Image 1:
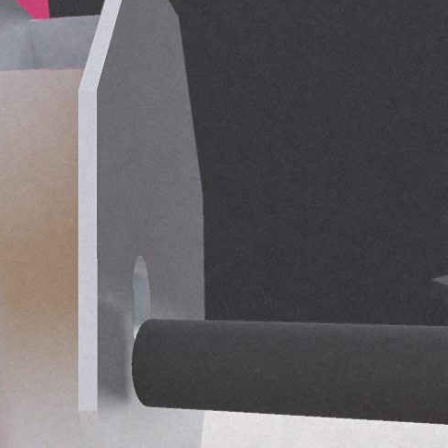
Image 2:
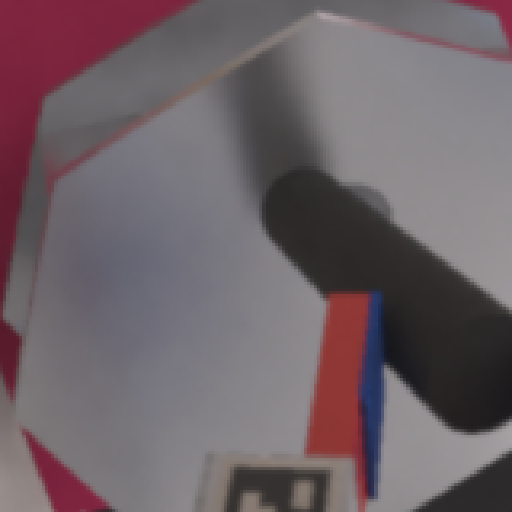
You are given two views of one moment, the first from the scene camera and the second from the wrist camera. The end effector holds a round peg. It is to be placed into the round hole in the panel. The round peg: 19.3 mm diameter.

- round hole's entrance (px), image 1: x=141, y=306
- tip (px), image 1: x=150, y=362
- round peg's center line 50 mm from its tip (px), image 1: x=372, y=372
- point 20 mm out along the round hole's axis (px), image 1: x=229, y=305
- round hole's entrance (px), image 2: x=344, y=228
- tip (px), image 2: x=303, y=210
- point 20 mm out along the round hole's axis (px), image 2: x=374, y=277
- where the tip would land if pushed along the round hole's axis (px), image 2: x=299, y=203
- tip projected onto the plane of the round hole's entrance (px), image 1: x=138, y=362

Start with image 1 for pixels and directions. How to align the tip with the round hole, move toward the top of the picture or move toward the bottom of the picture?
up

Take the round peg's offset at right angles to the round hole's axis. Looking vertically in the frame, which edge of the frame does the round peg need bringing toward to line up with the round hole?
The top edge

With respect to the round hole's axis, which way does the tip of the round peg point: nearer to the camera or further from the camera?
further

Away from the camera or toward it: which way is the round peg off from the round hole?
toward

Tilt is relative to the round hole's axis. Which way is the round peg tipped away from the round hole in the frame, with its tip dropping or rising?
rising

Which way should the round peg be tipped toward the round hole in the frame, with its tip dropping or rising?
dropping
